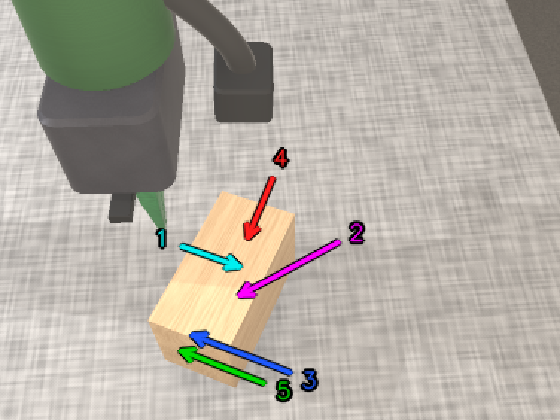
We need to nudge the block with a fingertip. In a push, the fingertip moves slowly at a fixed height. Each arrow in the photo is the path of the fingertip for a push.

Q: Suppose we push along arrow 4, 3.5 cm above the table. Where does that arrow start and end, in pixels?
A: From (272, 178) to (247, 237)

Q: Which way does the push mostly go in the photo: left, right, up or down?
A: down

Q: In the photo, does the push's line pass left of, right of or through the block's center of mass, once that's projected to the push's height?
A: Through it

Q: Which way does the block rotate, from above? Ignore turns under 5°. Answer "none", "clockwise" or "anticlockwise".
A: none
